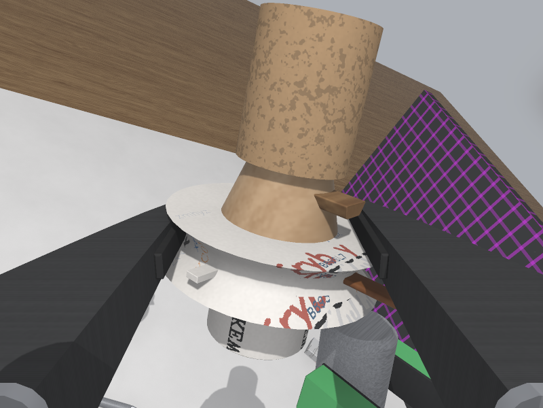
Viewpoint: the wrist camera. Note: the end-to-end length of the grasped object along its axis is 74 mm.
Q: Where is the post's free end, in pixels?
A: [360, 322]
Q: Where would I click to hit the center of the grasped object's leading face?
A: [256, 327]
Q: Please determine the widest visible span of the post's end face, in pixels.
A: 63 px
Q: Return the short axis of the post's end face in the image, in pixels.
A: 31 px
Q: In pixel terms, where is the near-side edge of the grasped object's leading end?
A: [246, 357]
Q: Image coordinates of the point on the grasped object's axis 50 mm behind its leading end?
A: [297, 132]
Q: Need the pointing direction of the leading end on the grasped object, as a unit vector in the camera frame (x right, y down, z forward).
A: [-0.19, 0.94, 0.30]
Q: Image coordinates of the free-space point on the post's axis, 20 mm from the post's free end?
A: [371, 255]
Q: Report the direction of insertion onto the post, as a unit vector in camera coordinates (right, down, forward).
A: [-0.09, 0.95, 0.29]
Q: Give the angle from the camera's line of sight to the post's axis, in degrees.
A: 60°
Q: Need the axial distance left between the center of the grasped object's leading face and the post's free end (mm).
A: 1.4 mm
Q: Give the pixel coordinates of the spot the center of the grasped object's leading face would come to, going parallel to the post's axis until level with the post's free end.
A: [256, 332]
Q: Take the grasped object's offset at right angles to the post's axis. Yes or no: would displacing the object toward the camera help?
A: No
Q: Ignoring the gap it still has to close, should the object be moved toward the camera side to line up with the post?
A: No
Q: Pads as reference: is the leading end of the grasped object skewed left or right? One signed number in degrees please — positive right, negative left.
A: -11
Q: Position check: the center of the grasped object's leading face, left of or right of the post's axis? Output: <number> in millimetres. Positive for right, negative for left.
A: -26.6
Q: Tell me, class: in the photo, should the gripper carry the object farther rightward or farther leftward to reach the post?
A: It should carry it farther rightward.
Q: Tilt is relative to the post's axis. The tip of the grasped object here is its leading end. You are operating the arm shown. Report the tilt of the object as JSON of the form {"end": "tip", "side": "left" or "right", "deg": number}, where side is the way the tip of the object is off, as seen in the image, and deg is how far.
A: {"end": "tip", "side": "left", "deg": 6}
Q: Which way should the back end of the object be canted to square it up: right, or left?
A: It should be canted left.
